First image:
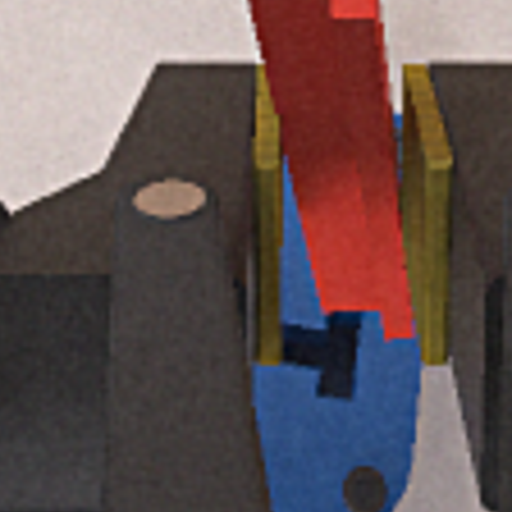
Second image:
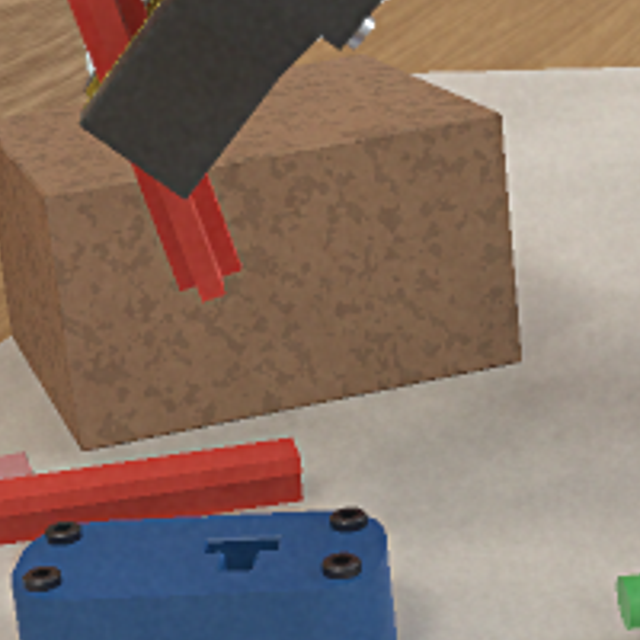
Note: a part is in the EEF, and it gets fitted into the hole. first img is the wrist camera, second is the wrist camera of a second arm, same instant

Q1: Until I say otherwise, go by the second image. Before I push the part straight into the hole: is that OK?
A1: No. Tilt the part's tail end 13° right and 6° to the far side, pivoting on its tip. Roll it 9° clockwise, as seen from its tail end. Move the part 1 mm left and 5 mm to the near side. Then push it straight in.
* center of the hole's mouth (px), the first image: (316, 347)
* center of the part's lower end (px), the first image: (366, 294)
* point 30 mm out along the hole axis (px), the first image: (316, 302)
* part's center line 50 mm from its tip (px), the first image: (315, 7)
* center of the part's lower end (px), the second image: (211, 285)
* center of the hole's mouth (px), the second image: (239, 553)
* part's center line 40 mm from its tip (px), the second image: (112, 24)
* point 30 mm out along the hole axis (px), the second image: (214, 353)
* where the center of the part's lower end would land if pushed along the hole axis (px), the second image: (243, 537)
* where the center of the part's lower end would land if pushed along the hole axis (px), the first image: (356, 353)
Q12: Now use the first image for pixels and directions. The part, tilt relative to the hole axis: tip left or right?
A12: right
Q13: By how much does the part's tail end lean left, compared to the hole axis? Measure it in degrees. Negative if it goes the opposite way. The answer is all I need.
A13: 6
